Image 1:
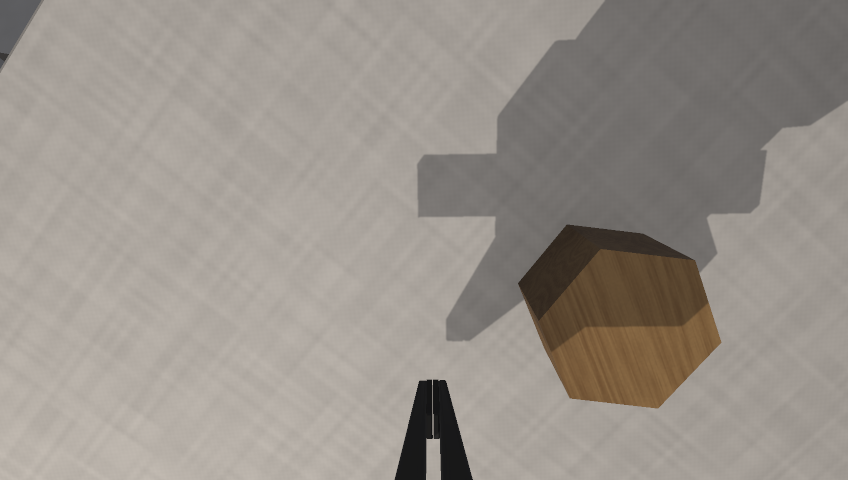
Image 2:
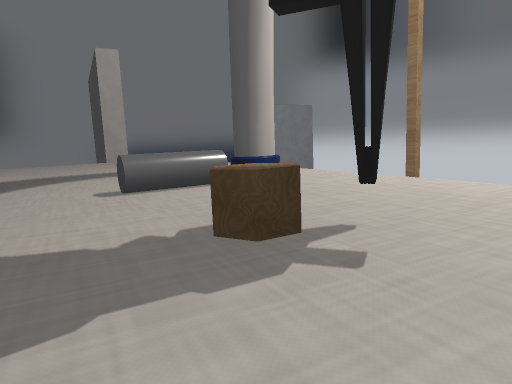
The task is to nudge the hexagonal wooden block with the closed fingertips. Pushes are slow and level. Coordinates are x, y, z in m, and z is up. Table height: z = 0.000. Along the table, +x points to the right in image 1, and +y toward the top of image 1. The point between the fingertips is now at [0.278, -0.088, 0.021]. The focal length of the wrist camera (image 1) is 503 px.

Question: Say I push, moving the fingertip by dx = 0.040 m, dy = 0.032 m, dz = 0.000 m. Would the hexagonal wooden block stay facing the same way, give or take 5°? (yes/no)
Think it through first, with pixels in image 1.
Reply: The push goes from [432, 390] to [575, 288].
In image 1, it goes mostly right.
The center of mass is at [609, 309]. Projected to the push's height, it's at [614, 315].
The push's line passes above the center of mass.
Pushing right, above the center of mass, turns it clockwise.
Answer: no

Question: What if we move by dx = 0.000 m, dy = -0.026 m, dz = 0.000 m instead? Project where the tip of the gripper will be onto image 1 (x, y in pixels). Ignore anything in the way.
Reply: [432, 467]

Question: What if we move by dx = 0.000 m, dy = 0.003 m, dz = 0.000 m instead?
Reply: [432, 381]

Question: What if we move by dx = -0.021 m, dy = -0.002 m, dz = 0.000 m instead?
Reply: [362, 395]
